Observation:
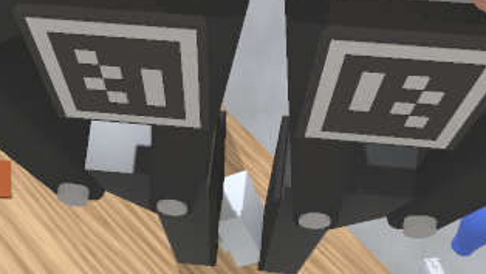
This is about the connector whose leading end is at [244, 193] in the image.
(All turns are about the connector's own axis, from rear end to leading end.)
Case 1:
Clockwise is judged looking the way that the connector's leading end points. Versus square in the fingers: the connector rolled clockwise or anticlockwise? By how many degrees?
28° anticlockwise
